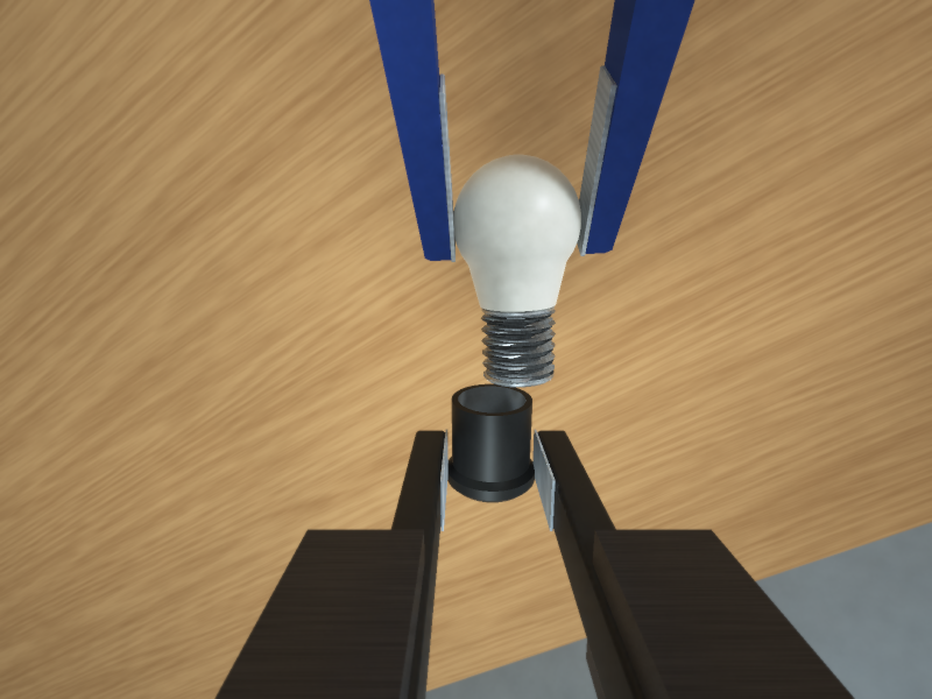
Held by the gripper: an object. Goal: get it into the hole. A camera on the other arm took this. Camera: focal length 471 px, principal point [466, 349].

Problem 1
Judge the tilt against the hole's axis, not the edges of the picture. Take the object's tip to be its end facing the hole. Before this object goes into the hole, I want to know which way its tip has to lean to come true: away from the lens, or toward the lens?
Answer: Away from the lens

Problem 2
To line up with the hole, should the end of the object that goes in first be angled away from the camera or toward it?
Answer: away

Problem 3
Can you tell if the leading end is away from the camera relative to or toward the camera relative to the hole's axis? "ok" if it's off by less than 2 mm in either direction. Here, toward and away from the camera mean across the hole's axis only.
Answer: toward

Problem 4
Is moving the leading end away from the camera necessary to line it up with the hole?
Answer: yes

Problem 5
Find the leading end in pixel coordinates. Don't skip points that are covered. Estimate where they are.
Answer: [518, 376]

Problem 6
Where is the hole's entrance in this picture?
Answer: [491, 398]

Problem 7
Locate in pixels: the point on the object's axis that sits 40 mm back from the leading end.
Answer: [515, 197]

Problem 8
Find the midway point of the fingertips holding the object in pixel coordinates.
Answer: [516, 247]

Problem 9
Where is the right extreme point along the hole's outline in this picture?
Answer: [525, 399]

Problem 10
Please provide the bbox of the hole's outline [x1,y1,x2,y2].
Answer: [458, 386, 525, 412]

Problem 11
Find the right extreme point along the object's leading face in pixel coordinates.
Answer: [551, 375]

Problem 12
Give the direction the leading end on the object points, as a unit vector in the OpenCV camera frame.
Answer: [0.04, 0.96, 0.26]

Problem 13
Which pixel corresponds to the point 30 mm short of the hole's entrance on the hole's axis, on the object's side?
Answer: [493, 282]

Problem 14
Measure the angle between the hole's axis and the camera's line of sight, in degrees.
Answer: 67°

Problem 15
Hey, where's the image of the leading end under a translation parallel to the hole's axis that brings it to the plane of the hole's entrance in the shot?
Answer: [517, 412]

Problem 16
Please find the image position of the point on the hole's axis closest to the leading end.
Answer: [492, 364]
